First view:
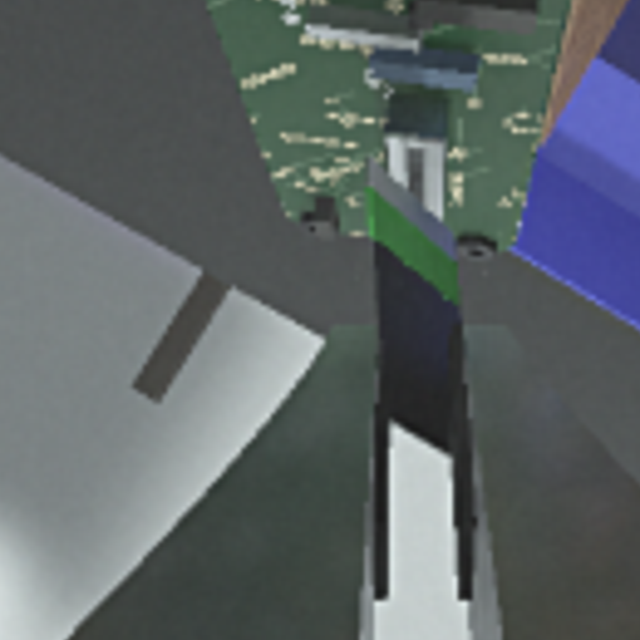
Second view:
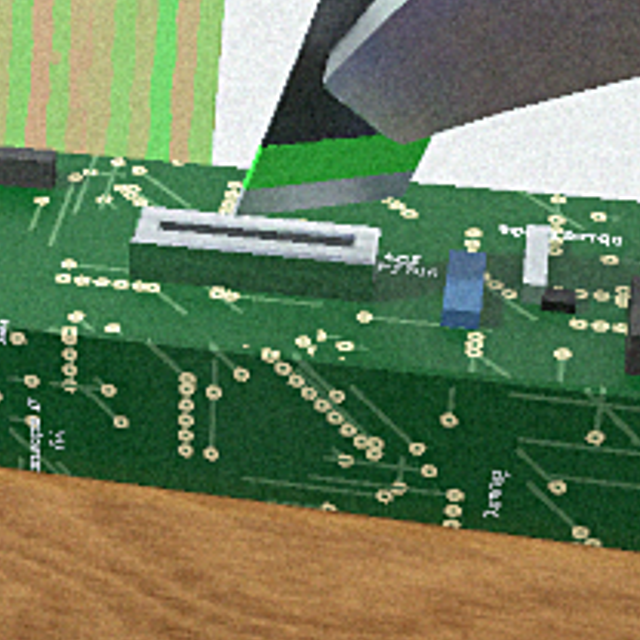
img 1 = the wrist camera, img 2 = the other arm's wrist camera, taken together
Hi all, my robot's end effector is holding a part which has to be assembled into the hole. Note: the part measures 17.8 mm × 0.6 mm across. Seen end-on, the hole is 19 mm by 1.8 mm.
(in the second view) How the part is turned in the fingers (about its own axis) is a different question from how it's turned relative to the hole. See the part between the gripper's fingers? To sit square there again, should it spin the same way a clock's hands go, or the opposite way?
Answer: It should spin the same way as a clock's hands, by 32°.
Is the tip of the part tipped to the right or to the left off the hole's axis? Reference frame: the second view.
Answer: left
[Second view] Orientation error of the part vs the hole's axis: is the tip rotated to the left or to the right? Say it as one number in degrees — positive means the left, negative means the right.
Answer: +14
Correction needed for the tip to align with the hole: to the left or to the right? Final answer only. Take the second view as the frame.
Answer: left
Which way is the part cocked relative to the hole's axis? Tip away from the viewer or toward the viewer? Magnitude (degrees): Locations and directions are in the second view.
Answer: away, 15°
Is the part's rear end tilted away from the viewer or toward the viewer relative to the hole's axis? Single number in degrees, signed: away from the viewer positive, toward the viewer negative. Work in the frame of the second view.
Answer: -15
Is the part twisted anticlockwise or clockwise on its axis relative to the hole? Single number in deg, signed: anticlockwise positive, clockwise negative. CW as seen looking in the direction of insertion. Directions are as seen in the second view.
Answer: +31
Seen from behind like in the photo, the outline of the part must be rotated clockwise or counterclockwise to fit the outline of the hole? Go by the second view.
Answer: clockwise
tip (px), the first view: (410, 196)
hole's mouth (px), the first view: (415, 181)
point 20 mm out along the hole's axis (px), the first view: (387, 351)
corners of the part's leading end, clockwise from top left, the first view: (363, 156), (369, 154), (452, 232), (448, 234)
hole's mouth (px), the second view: (254, 232)
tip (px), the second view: (317, 204)
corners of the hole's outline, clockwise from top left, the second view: (160, 218), (354, 236), (352, 246), (157, 227)
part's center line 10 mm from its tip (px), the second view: (348, 136)
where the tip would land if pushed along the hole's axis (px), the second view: (315, 238)
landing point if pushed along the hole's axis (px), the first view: (416, 162)
